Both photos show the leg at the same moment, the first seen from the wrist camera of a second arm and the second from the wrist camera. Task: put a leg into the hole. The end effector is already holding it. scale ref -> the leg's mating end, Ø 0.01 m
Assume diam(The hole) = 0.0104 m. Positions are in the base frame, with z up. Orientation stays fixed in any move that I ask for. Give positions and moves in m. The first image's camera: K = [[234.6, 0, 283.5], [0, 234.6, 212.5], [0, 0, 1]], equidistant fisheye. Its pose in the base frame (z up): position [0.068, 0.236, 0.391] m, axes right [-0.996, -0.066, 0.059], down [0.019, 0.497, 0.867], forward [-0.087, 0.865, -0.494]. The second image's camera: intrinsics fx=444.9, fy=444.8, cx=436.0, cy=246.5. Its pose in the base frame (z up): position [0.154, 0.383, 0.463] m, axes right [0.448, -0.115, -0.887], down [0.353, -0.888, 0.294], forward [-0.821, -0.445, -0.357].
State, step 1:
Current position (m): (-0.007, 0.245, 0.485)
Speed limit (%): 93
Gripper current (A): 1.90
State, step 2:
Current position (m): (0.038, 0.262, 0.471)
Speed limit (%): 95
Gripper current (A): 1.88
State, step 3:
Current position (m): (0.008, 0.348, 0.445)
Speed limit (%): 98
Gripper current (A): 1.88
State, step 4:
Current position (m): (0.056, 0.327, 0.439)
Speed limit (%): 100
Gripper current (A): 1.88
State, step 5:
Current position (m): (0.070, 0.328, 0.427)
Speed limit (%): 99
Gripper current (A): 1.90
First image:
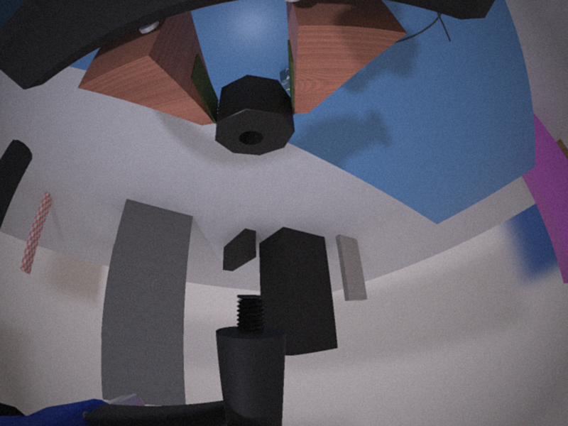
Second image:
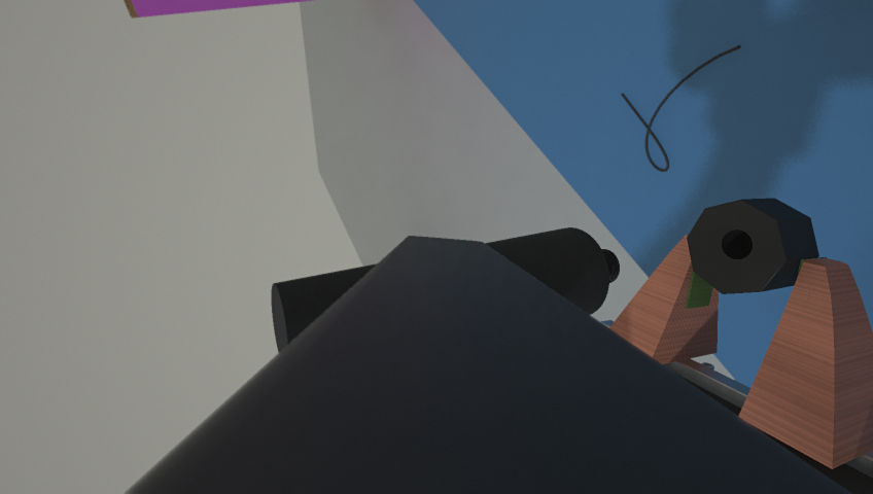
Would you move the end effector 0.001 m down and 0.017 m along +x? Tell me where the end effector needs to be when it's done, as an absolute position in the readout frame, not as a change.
(0.087, 0.328, 0.426)

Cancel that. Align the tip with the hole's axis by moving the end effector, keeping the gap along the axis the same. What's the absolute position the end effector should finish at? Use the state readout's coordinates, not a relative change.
(0.068, 0.329, 0.427)

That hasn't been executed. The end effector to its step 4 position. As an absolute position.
(0.056, 0.327, 0.439)
